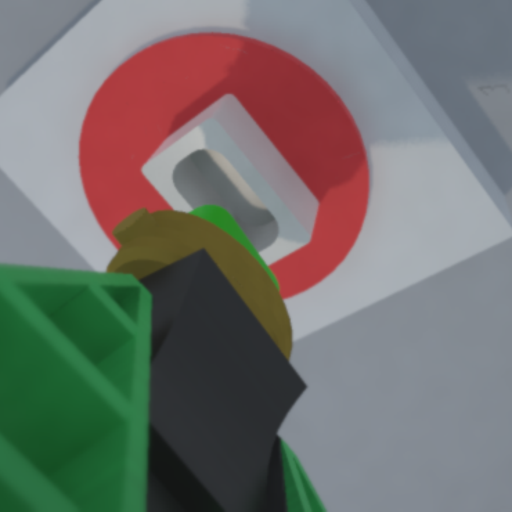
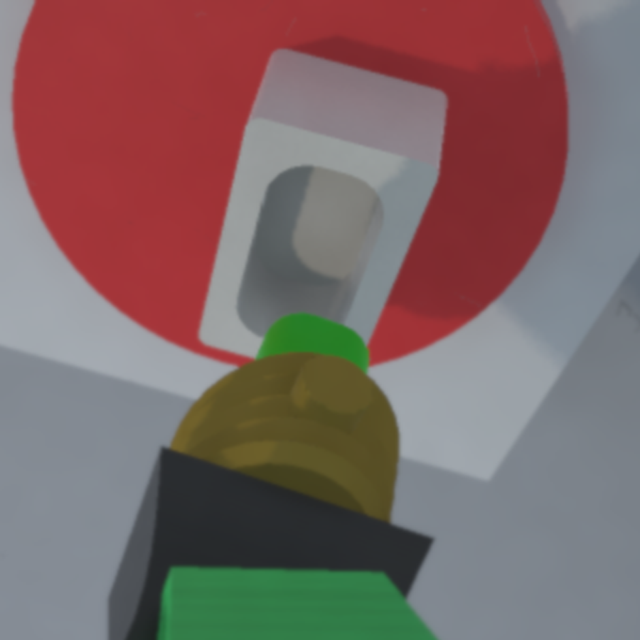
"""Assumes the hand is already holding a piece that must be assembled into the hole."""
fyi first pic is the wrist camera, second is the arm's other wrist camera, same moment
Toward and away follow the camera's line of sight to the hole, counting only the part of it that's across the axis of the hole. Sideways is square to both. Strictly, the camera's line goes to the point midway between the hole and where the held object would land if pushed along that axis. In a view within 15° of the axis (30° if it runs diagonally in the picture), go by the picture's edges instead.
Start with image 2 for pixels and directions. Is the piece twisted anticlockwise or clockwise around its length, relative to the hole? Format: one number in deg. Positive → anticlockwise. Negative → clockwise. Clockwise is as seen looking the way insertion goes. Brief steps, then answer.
Across its tip, its midline runs from (249, 375) to (339, 406)
Matched to the hole, that would run from (248, 378) to (340, 403)
So it's rolled about 5° clockwise
Final answer: -5

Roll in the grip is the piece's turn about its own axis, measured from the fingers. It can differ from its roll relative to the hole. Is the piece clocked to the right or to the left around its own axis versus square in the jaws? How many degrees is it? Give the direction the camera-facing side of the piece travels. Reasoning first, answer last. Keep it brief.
Across its tip, its midline runs from (249, 375) to (339, 406)
Square in the fingers, that would run from (248, 378) to (340, 403)
So it's rolled about 5° to the right
Final answer: 5 deg right

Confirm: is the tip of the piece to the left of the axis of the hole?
No

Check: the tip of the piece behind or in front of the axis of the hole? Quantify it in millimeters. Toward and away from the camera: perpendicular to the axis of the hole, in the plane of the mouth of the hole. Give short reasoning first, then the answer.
Image 2: tip at (294, 390), hole at (305, 265)
Image 1: tip at (229, 256), hole at (225, 204)
Let g be the gap along the axis, d the offset away from image 2's camera, and s the offset to the right in image 2
s ≈ 2.0 mm
In image 2 it looks 12.8 mm out along the axis: 0.61 g + 0.79 d - 0.01 s = 12.8
In image 1 it looks 4.9 mm across the axis (right is positive): 0.93 d + 0.38 s = 4.9
Solving: g = 15.3 mm, d = 4.5 mm
Final answer: 4.5 mm behind
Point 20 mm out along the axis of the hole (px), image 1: (197, 259)
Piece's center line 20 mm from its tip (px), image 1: (198, 330)
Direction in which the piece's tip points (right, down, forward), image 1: [0.23, -0.44, 0.87]
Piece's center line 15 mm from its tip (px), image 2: (270, 498)
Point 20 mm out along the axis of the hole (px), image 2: (275, 389)
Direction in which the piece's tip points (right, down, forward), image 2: [0.23, -0.77, 0.60]
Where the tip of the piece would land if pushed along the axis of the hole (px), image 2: (315, 299)
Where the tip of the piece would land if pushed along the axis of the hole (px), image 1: (248, 214)

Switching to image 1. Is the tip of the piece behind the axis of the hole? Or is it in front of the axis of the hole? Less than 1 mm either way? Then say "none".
none

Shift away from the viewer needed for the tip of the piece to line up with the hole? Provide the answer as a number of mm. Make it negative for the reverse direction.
0.0
